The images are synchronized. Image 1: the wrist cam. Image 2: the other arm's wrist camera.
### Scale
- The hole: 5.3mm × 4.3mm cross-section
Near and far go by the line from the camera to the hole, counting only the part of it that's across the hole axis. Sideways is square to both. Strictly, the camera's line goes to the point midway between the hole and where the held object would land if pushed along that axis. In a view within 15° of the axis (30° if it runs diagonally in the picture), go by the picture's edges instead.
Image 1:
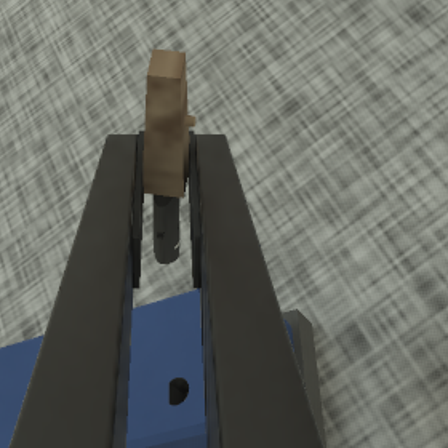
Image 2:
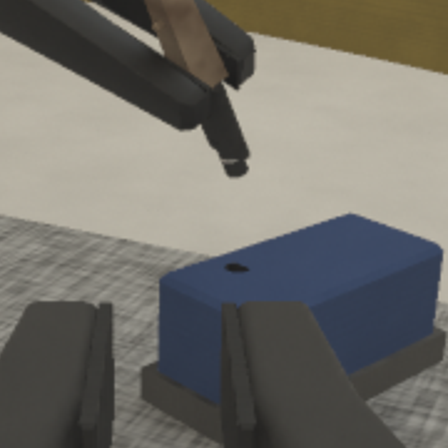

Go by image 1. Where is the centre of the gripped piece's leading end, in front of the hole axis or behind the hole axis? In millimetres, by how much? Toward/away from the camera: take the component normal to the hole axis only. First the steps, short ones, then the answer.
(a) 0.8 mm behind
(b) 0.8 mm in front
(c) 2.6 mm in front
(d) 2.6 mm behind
Image 1: tip at (166, 253), hole at (176, 391)
Image 2: tip at (237, 170), hole at (237, 267)
Let g be the gap along the axis, d the offset away from image 1's camera, and s the offset downward in image 1
s ≈ -17.9 mm
In image 1 it looks 14.9 mm out along the axis: 0.61 g + 0.79 d + 0.06 s = 14.9
In image 2 it looks 18.3 mm out along the axis: 0.92 g + 0.38 s = 18.3
Solving: g = 27.3 mm, d = -0.8 mm
=> b

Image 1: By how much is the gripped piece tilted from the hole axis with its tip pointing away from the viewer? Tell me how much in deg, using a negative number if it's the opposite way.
20
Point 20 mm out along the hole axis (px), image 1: (121, 349)
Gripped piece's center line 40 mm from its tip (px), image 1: (166, 101)
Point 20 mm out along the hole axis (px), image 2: (241, 177)
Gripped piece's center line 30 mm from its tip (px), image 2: (186, 43)
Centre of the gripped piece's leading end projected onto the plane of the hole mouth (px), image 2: (231, 302)
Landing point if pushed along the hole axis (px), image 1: (236, 317)

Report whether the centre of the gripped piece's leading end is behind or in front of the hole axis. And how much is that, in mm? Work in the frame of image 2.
In front, 17.9 mm

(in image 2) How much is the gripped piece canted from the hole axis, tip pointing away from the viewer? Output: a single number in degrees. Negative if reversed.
24

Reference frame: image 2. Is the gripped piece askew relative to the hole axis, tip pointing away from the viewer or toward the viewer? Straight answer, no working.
Away
